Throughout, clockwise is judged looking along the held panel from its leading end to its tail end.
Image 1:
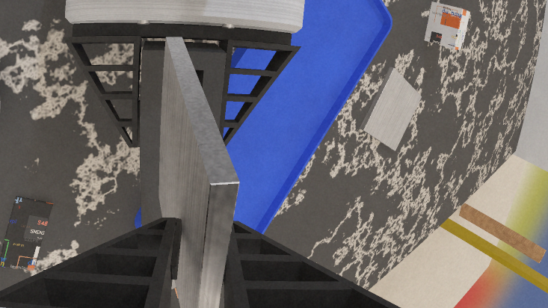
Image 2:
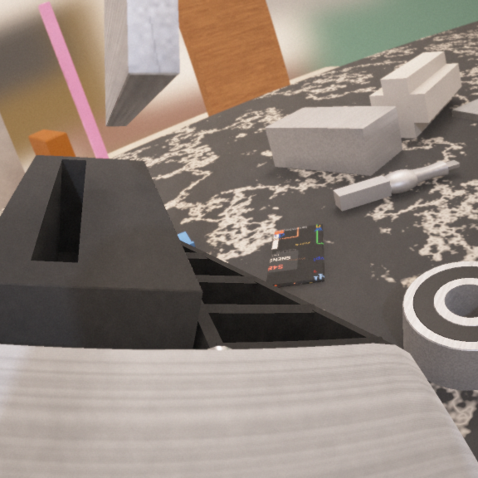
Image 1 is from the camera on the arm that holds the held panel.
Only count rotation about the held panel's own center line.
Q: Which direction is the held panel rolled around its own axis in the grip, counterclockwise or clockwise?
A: Counterclockwise
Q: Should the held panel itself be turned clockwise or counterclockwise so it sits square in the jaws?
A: Clockwise
